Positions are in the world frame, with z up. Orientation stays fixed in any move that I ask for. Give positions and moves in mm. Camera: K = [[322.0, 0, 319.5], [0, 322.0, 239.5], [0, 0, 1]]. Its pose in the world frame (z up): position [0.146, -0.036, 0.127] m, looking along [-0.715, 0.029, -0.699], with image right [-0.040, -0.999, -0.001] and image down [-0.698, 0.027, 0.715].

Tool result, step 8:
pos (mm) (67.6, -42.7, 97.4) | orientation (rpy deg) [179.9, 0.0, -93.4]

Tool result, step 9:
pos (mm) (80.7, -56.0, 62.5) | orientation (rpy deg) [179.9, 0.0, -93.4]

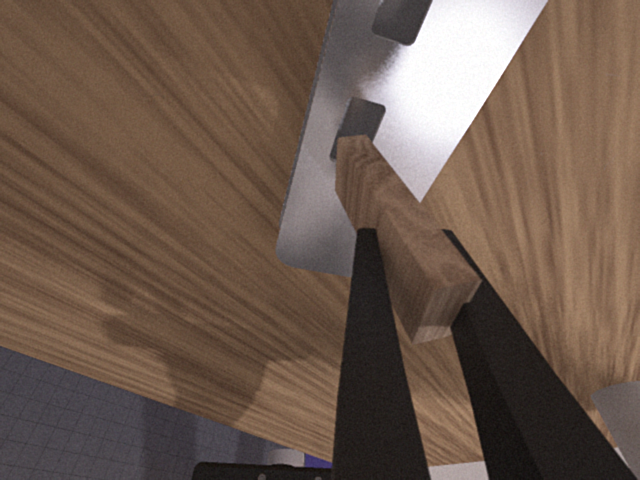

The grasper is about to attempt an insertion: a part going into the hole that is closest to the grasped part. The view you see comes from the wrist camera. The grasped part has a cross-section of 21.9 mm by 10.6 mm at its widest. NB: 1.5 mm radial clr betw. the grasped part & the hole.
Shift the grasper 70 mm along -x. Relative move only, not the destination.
(-70.0, 0.0, 0.0)

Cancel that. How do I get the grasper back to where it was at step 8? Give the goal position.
(67.6, -42.7, 97.4)

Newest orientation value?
[179.9, 0.0, -93.4]

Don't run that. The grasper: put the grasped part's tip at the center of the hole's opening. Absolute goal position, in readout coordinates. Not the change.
(89.4, -58.2, 57.4)
